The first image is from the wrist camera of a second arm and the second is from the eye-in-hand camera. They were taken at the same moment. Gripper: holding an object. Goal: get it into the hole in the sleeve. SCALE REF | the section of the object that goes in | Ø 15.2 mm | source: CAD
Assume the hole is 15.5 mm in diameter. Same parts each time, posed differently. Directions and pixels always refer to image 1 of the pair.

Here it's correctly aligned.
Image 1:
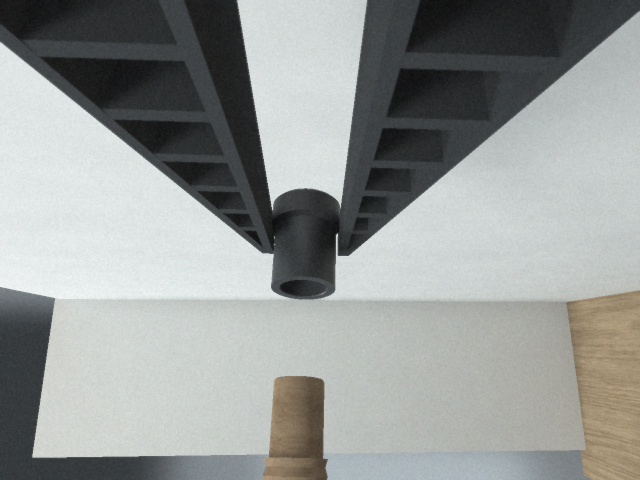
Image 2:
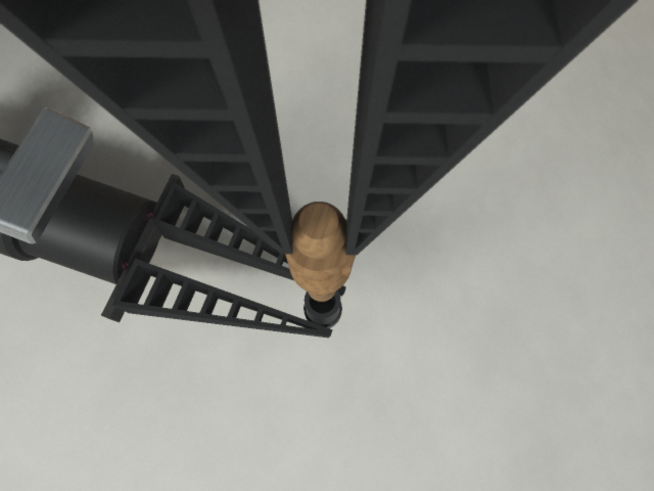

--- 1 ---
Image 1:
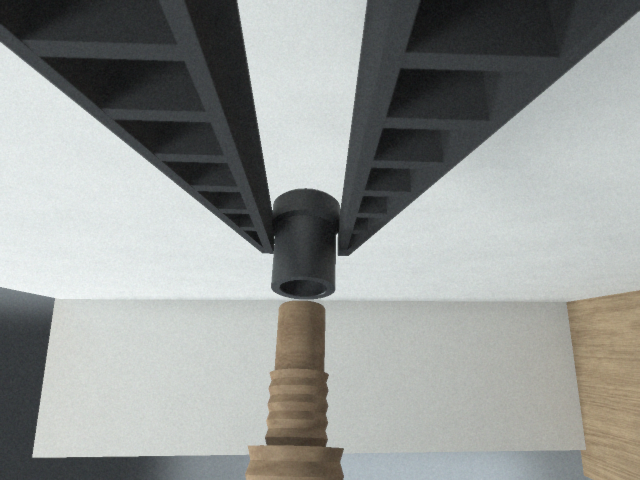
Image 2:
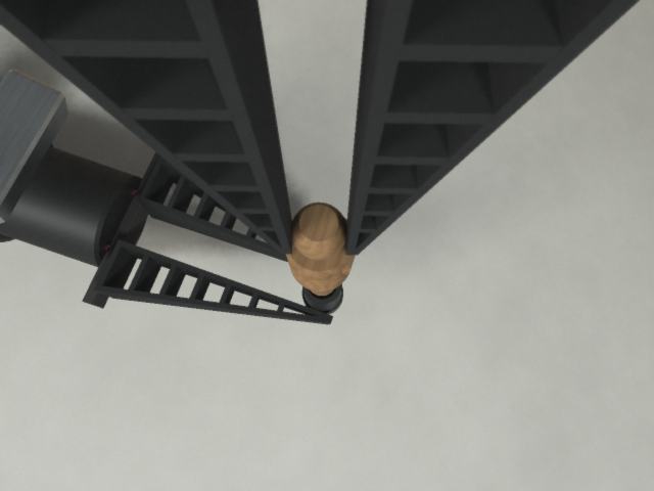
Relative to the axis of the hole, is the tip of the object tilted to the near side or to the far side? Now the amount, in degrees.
0 degrees

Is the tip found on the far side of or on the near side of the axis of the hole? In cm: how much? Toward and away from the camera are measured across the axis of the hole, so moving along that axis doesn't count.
0.0 cm
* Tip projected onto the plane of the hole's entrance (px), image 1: [303, 288]
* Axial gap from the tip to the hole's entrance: 0.7 cm
